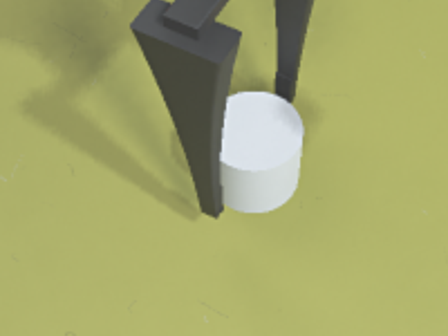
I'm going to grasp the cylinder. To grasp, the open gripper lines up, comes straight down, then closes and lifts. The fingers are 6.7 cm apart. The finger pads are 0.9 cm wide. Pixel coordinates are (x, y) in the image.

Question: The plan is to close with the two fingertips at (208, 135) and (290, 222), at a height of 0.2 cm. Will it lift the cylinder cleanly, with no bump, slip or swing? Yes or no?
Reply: Yes
